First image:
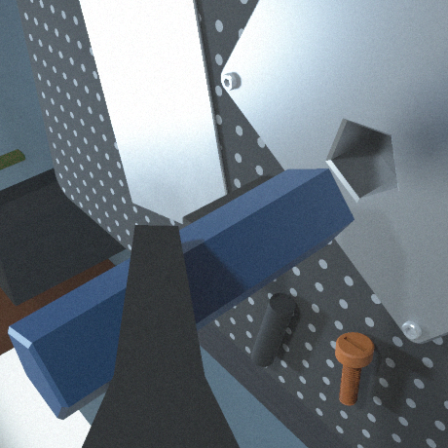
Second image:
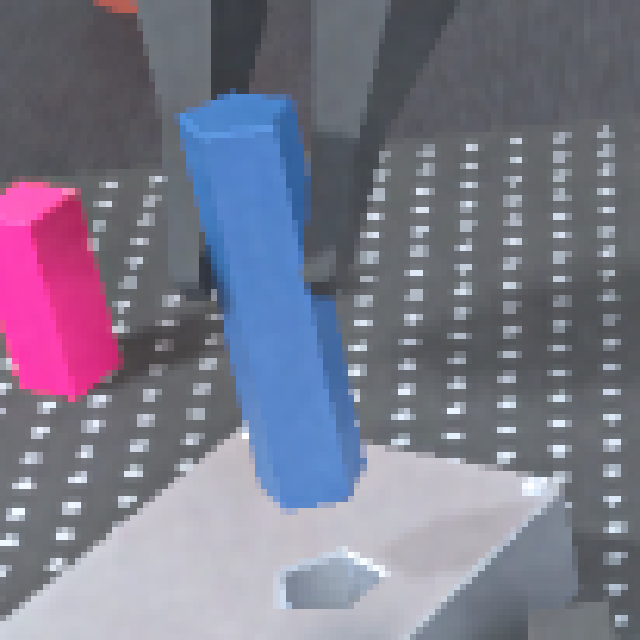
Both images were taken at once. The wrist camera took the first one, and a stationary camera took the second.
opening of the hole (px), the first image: (362, 162)
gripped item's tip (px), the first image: (318, 202)
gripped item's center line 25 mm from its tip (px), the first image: (252, 243)
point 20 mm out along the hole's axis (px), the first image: (313, 189)
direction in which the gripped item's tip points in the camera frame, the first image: [0.79, -0.47, 0.40]
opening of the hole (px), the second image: (326, 581)
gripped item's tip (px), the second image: (314, 486)
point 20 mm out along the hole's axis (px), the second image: (309, 505)
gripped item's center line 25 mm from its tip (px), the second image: (293, 385)
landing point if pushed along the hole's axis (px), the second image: (333, 571)
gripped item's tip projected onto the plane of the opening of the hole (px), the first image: (372, 171)

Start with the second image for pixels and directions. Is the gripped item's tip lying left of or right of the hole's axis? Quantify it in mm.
1.9 mm right

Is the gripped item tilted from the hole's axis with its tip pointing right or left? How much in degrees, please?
1° left

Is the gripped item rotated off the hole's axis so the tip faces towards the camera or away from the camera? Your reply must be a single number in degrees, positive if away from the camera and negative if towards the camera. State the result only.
-1

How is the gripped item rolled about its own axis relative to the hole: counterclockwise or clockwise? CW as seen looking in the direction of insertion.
counterclockwise

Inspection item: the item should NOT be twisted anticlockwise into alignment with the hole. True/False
True

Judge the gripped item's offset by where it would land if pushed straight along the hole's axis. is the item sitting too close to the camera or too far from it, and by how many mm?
too far from the camera, 3.7 mm

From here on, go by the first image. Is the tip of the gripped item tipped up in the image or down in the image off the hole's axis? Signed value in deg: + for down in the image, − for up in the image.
-1
